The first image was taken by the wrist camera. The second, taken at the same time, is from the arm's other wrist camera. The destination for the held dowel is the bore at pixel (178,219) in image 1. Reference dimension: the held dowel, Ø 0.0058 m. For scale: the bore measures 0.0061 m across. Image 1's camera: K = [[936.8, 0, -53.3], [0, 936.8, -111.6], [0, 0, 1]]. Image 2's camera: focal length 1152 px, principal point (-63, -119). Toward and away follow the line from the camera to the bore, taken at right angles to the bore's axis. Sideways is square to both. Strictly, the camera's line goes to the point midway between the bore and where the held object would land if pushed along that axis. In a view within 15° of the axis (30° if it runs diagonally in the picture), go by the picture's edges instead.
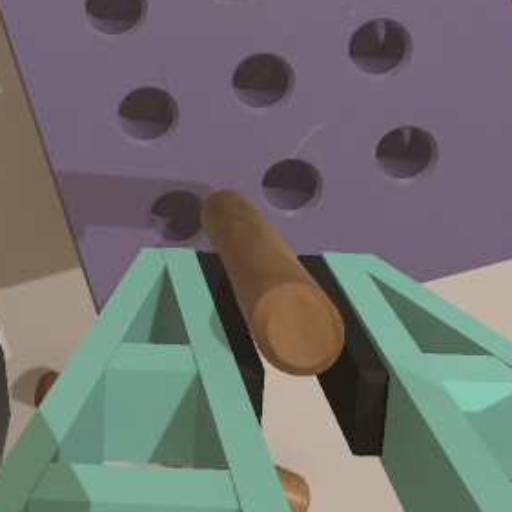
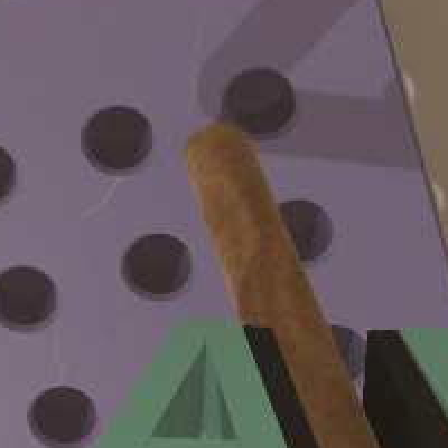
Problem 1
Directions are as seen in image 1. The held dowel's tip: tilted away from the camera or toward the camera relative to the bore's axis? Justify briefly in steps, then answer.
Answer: Tip at (227, 215)
30 mm back along its center line: (272, 287)
If it were straight, that would be at (334, 426)
The difference has a component of 130.0 px toward the camera
At about 11.57 px/mm, that's 130.0 / 11.57 = 11.2 mm
Its back end leans asin(11.2 / 30) = 22° that way, so its tip points away from the camera
=> away
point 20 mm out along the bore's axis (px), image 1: (226, 337)
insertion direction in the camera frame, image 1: [0.02, -0.19, 0.98]
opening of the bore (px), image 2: (261, 103)
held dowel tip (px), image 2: (213, 142)
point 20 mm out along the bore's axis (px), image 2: (311, 210)
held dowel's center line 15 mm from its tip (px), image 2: (267, 283)
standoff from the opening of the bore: 3.3 mm
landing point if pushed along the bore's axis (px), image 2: (208, 126)
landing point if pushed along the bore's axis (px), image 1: (219, 199)

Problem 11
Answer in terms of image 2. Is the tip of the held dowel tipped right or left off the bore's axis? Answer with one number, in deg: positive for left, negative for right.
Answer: 1

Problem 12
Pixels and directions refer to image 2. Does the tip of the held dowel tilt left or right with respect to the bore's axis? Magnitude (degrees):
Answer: 1 deg left
